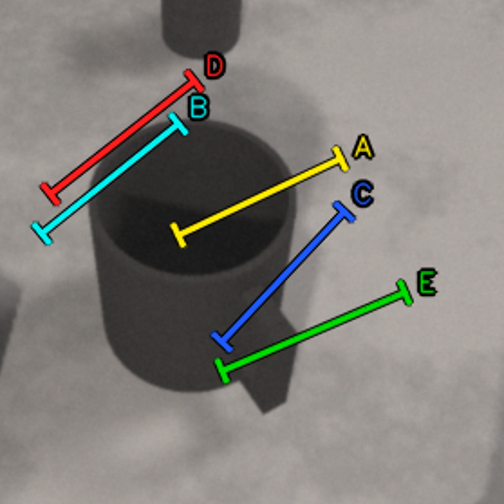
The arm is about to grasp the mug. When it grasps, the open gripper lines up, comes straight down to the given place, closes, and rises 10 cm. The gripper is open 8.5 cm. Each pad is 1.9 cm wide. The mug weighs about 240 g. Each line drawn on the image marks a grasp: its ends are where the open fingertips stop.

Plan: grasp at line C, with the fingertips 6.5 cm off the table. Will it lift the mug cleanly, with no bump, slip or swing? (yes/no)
yes
